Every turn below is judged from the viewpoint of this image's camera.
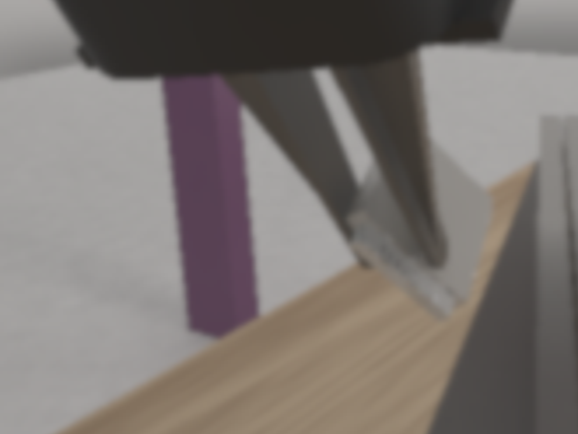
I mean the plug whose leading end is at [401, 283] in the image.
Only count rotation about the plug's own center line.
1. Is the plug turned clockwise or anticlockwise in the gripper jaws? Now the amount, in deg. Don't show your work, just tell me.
anticlockwise, 26°
